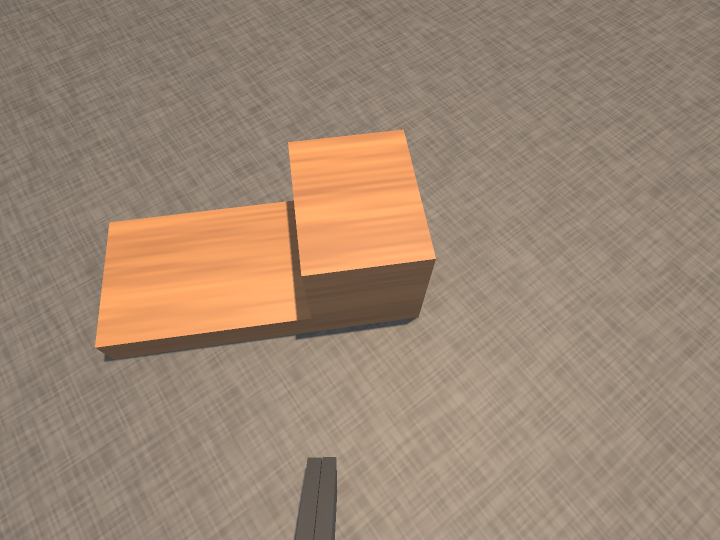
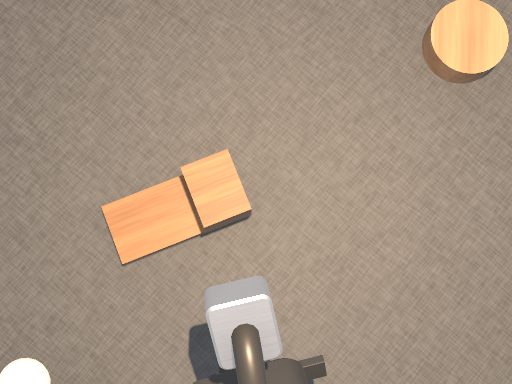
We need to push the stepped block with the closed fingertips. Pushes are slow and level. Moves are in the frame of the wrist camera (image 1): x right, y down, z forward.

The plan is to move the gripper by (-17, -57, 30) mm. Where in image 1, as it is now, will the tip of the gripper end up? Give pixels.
(278, 266)

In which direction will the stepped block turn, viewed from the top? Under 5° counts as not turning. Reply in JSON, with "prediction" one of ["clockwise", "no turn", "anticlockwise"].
{"prediction": "clockwise"}
